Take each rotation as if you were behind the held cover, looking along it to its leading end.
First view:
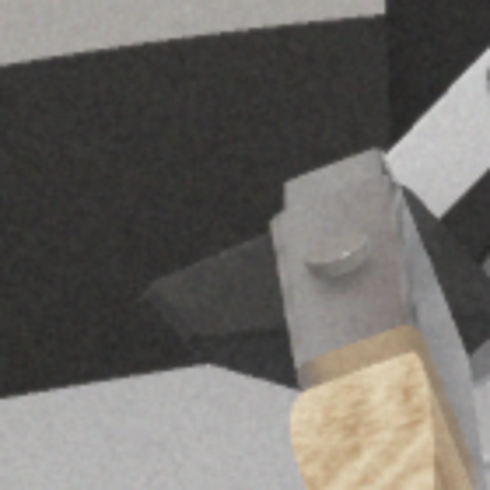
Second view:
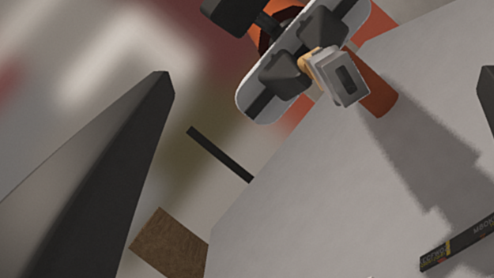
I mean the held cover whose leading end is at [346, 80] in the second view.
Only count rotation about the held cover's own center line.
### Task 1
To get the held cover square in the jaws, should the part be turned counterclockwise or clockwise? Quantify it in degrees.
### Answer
Clockwise, 18°

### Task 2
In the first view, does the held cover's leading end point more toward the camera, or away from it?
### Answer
Away

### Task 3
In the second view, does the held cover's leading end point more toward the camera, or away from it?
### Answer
Toward

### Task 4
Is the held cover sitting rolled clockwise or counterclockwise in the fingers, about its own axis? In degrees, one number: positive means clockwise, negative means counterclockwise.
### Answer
-18
